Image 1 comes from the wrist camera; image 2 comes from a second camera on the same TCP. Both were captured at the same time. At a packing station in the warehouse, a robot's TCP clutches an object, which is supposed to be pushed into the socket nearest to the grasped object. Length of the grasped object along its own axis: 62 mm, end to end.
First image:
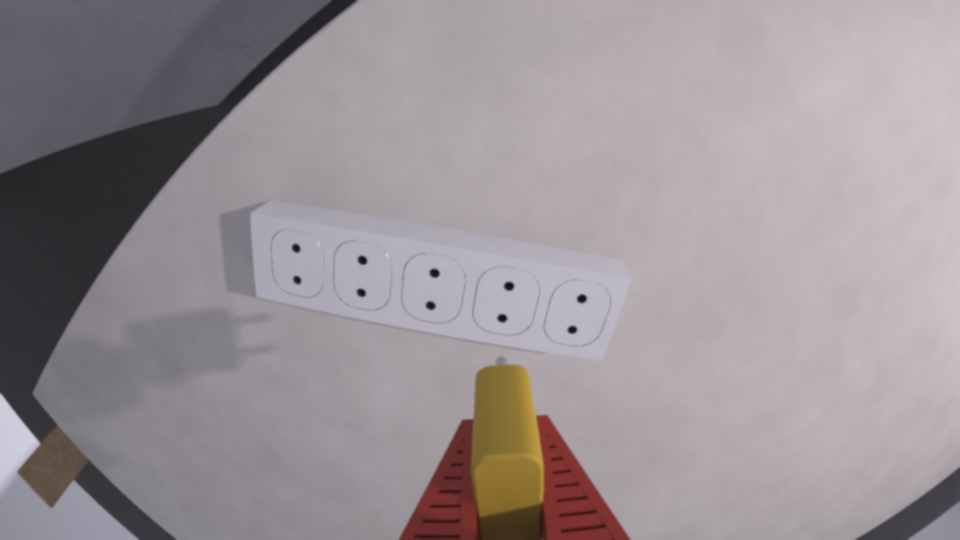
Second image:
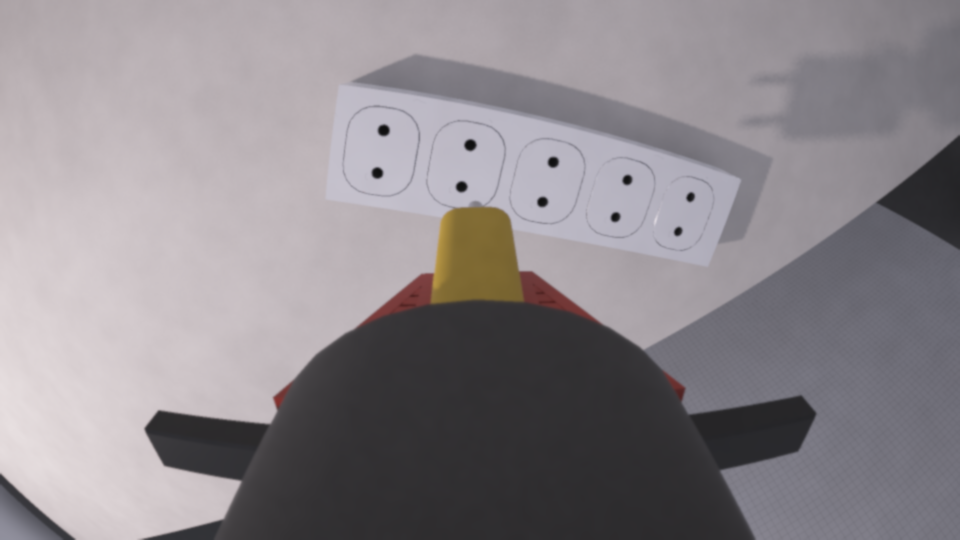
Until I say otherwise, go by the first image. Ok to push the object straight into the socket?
No. Tilt the object's tail end 3° to the left and 8° away from the viewer, pivoting on its tip. Twist it 13° clockwise, as seen from its tail end. Move the object 4.7 mm away from the viewer. Then guide it straight in.
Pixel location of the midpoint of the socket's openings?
(505, 302)
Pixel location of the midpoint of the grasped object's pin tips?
(502, 383)
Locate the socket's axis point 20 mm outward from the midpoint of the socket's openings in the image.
(504, 324)
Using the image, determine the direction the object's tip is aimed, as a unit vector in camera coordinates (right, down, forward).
[0.02, -0.31, 0.95]
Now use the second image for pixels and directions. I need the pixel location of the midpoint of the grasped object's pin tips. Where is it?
(476, 235)
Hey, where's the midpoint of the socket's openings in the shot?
(465, 166)
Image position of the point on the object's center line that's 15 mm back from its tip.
(476, 264)
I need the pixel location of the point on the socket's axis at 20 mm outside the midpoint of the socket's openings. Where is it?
(468, 178)
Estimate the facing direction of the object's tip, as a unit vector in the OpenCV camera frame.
[-0.02, -0.57, 0.82]
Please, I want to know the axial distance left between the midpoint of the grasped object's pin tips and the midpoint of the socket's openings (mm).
67.8
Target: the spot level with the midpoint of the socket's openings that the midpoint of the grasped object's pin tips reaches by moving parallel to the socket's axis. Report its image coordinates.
(464, 176)
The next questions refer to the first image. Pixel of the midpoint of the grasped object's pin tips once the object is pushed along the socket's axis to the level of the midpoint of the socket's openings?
(506, 294)
